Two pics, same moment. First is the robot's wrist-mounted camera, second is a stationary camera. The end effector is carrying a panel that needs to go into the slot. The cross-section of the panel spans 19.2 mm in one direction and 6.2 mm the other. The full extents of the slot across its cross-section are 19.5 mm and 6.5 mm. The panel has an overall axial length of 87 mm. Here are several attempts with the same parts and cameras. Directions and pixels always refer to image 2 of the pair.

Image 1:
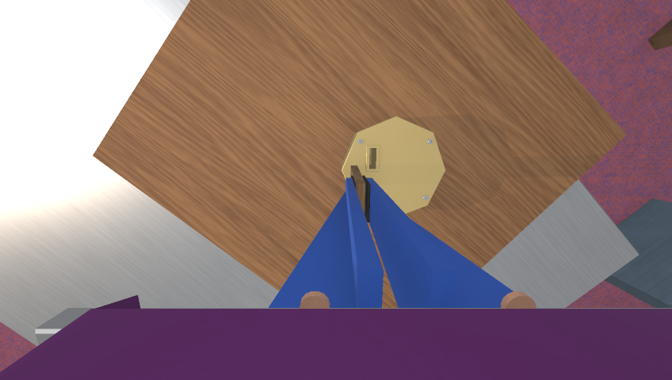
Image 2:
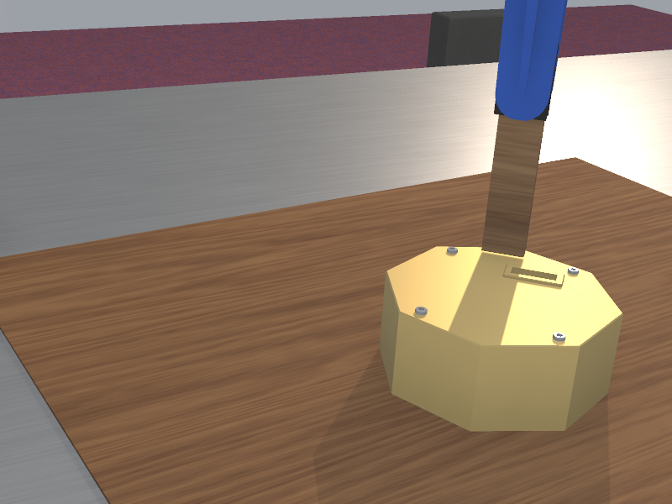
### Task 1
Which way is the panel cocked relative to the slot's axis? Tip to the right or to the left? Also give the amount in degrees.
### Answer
0°
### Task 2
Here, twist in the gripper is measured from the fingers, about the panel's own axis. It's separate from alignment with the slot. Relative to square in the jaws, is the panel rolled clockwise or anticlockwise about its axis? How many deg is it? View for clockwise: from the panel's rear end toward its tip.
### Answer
0°
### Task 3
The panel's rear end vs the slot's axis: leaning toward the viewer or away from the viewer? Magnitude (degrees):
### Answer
1° away
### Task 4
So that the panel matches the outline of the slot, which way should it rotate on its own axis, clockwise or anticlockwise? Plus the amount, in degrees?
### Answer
0°
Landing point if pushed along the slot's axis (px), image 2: (503, 252)

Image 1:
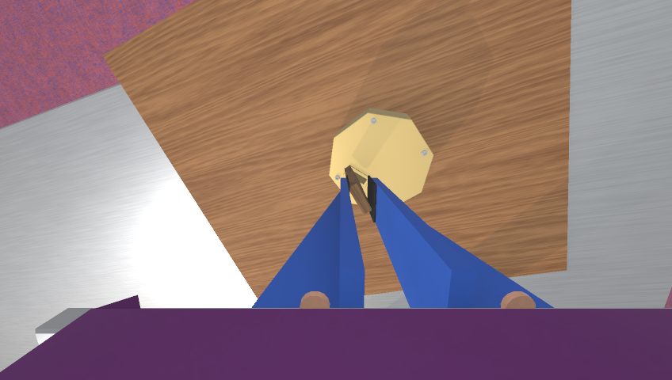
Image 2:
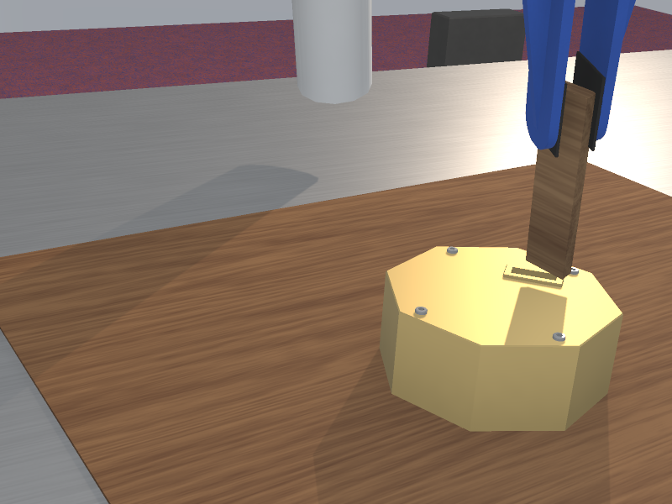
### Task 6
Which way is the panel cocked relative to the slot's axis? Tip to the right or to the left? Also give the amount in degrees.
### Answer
2° right
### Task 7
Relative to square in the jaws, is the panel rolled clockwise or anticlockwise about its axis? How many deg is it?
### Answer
30° anticlockwise
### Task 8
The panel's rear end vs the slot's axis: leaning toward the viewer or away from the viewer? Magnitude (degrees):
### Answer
15° toward
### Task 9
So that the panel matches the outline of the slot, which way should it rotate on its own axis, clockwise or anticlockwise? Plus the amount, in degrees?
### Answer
28° anticlockwise
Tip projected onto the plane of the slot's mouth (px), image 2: (546, 276)
